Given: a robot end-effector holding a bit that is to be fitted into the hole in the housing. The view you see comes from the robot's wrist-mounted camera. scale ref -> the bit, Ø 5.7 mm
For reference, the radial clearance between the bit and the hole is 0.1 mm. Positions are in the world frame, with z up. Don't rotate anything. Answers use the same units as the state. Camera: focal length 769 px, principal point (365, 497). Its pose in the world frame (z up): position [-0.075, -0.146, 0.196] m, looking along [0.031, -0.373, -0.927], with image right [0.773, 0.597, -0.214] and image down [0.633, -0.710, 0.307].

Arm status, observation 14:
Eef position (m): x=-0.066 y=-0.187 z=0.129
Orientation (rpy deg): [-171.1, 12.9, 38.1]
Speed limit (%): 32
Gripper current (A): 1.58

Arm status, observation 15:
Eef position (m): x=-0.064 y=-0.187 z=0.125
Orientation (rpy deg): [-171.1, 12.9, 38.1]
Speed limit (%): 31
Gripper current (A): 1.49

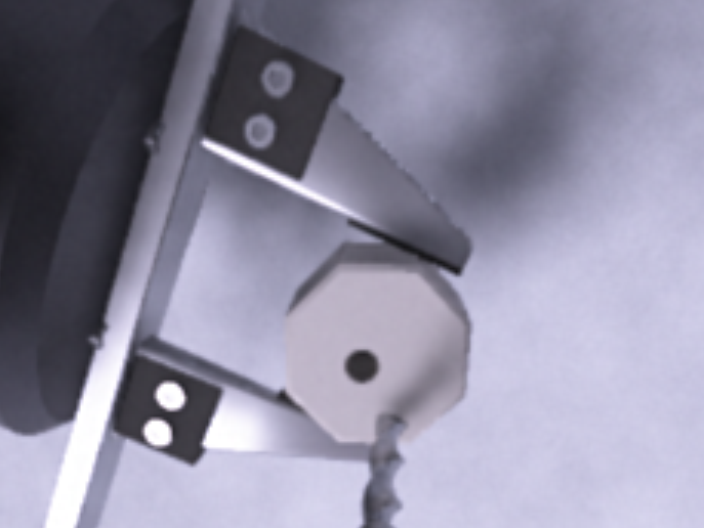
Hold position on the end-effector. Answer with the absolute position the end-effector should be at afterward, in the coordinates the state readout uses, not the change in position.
x=-0.064 y=-0.187 z=0.125

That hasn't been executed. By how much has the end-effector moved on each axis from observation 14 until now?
x=0.002 y=0.000 z=-0.004

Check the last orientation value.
[-171.1, 12.9, 38.1]
